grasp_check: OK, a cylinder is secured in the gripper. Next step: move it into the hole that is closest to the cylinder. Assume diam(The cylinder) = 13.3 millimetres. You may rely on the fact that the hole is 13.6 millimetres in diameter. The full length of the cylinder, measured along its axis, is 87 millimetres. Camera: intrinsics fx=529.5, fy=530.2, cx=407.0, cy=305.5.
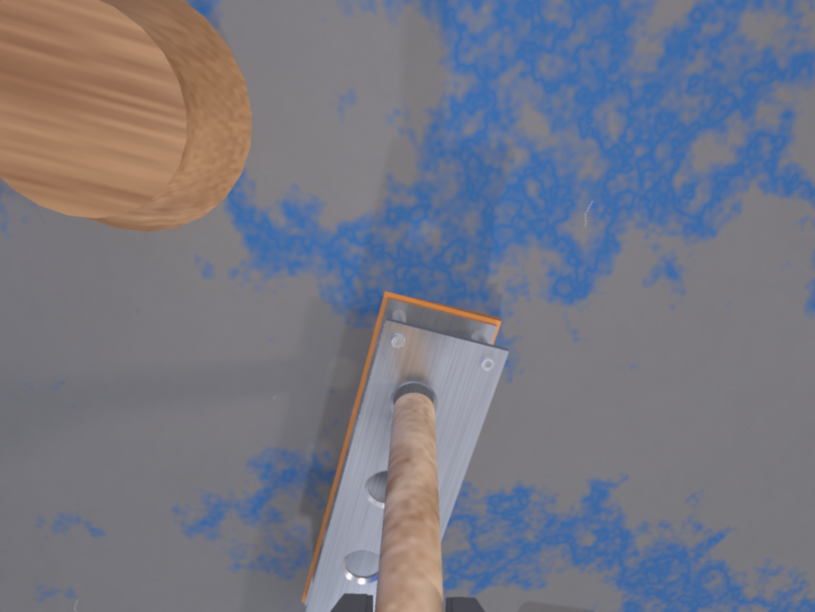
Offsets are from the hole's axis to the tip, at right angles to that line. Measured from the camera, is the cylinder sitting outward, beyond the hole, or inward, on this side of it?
Inward

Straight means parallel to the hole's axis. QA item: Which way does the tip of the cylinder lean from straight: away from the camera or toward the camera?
The tip leans 2.4° toward the camera.

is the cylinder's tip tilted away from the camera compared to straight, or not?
no

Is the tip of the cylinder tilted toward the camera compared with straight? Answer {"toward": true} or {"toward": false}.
{"toward": true}

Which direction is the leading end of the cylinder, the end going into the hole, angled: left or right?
right
